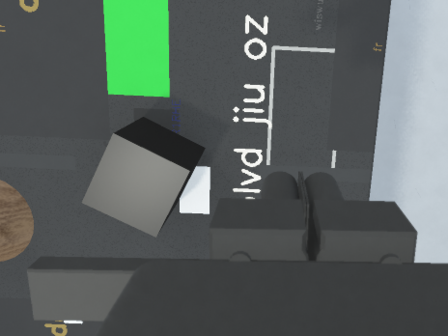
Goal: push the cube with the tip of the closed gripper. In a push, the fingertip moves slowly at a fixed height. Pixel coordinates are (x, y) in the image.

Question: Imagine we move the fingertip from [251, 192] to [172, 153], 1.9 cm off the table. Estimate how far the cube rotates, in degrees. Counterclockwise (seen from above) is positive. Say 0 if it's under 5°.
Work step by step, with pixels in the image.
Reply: In the image, it goes mostly left.
The center of mass is at [149, 172]. Projected to the push's height, it's at [152, 169].
The push's line passes above the center of mass.
Pushing left, above the center of mass, turns it counterclockwise.
Answer: 33
